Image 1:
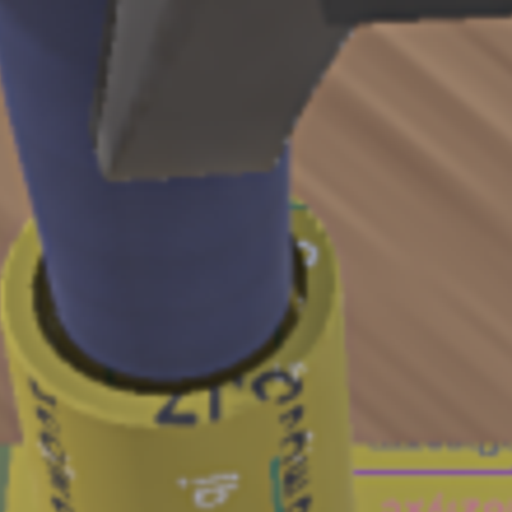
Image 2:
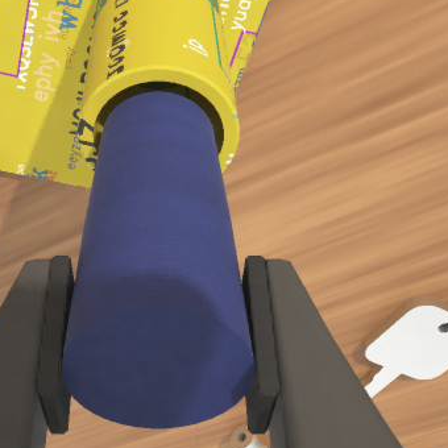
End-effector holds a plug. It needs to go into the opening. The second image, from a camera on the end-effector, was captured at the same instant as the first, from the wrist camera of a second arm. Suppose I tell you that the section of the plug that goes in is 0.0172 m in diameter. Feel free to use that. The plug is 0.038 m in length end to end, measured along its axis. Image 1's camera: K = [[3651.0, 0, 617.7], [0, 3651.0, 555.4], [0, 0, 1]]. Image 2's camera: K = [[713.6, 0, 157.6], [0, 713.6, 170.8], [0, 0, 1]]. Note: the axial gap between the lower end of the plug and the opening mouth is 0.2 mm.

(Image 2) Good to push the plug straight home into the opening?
Yes. It's lined up and straight, so push it straight in.
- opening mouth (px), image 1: [169, 285]
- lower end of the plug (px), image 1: [173, 284]
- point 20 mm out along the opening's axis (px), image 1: [143, 80]
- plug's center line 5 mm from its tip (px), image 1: [167, 235]
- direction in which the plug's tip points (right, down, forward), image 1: [-0.02, 0.56, 0.83]
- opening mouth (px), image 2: [158, 137]
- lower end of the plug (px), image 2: [158, 139]
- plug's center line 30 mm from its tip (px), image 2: [158, 308]
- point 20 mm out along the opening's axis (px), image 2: [158, 238]
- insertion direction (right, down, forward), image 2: [0.00, -0.61, 0.79]
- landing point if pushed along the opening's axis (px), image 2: [158, 139]
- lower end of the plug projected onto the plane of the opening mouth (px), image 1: [173, 285]
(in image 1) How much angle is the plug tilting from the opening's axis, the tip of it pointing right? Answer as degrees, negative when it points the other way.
0
